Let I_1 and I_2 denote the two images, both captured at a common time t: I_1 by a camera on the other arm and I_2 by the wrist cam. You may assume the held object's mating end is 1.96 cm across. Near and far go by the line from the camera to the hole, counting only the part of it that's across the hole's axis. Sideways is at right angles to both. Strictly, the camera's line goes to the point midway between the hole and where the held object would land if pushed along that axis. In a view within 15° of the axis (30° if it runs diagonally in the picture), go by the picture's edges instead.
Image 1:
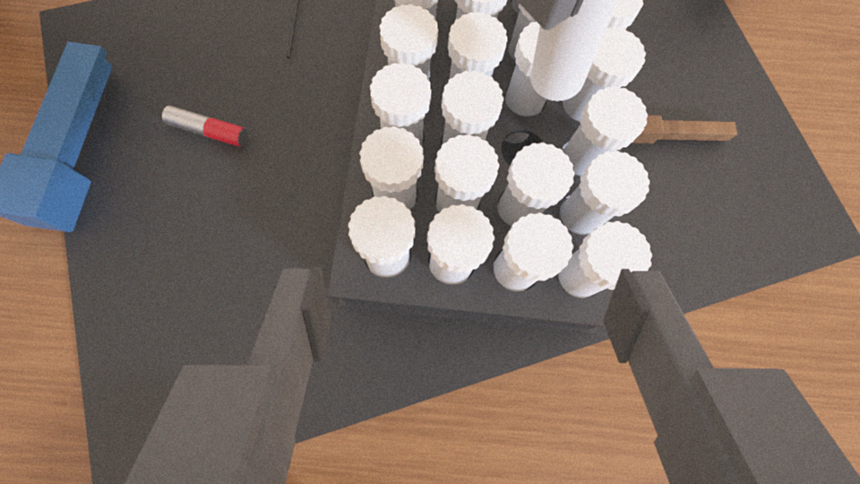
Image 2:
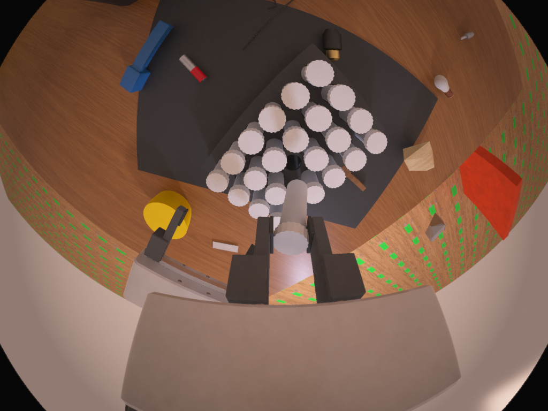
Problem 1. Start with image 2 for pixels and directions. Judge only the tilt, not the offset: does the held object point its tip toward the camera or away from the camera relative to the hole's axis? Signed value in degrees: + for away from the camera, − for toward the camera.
3
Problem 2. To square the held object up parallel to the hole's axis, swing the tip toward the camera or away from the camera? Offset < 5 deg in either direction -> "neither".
neither
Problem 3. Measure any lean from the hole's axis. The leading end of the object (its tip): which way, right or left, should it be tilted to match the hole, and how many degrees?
Left, 9°
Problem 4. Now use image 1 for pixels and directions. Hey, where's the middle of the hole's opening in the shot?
x=523, y=149
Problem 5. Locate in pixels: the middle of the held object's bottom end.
x=557, y=77
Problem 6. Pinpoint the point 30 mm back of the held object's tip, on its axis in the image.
x=572, y=24
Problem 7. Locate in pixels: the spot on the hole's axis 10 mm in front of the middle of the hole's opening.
x=528, y=139
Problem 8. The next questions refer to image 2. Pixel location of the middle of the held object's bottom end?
x=297, y=188
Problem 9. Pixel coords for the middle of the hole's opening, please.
x=292, y=162
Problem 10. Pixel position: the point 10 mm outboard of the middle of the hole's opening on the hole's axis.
x=293, y=166
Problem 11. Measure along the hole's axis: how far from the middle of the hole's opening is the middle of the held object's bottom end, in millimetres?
56.6 mm
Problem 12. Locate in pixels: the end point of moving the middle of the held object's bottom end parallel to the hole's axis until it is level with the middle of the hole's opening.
x=292, y=162
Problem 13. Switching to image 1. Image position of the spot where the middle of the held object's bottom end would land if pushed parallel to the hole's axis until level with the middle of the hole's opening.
x=522, y=148
